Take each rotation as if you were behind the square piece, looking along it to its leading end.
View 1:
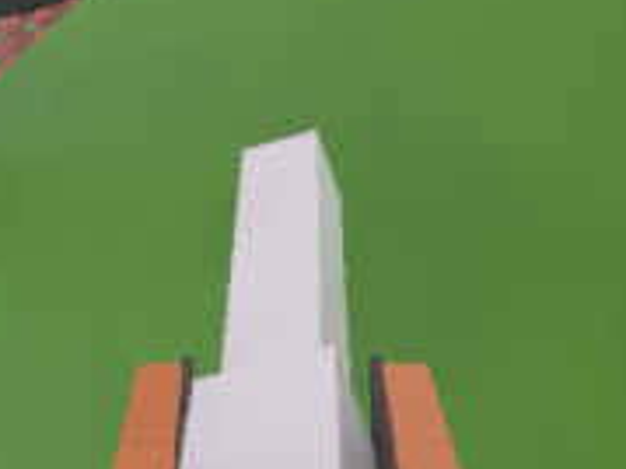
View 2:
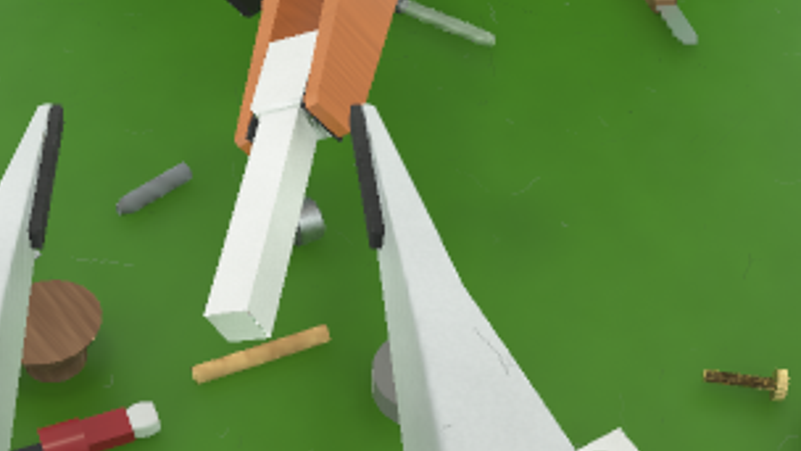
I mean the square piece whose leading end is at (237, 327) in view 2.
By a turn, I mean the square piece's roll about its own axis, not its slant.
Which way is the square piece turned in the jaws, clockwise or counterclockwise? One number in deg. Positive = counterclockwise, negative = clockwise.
17
